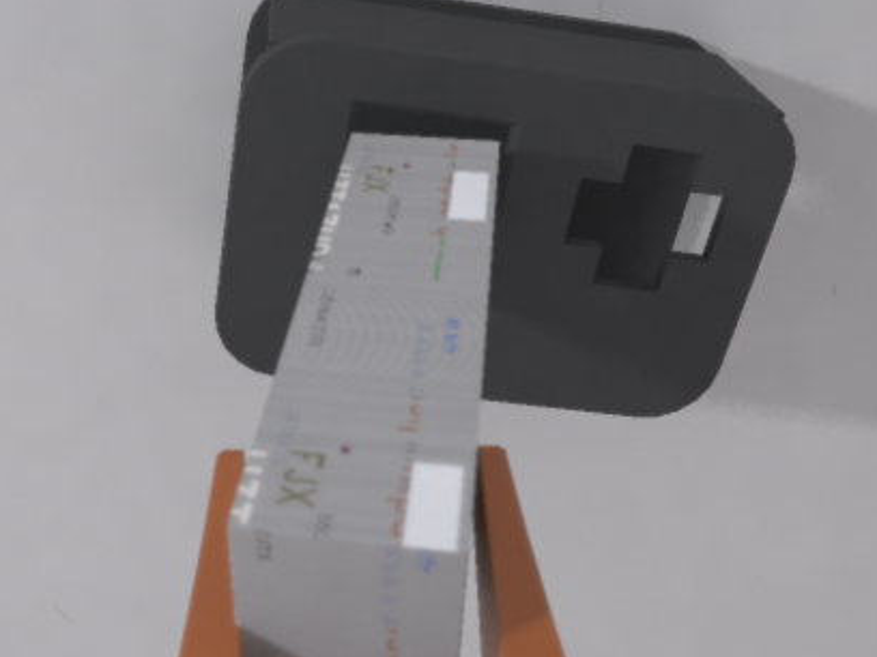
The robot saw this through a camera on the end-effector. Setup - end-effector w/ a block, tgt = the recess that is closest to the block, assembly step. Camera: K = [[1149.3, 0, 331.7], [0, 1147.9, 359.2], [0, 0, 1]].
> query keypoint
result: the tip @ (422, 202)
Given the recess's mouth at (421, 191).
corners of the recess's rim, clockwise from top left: (358, 106), (514, 128), (480, 269), (333, 251)
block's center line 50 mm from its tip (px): (385, 406)
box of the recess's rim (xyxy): [333, 106, 514, 269]
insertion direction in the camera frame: [-0.03, -0.51, 0.86]
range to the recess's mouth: 18.0 cm
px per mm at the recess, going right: 6.5
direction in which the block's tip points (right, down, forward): [0.15, -0.58, 0.80]
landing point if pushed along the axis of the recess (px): (418, 187)
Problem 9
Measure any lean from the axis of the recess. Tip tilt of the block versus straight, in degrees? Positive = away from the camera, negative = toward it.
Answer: -2°
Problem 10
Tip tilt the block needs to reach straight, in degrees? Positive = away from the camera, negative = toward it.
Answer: +2°
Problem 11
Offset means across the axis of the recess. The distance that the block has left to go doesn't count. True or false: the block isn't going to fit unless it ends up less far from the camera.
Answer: False
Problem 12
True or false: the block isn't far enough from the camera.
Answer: True
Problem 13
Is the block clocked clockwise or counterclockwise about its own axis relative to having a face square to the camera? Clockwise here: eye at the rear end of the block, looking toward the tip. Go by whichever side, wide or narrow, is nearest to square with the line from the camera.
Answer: counterclockwise
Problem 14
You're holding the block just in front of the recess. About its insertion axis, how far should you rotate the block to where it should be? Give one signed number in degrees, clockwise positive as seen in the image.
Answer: +9°
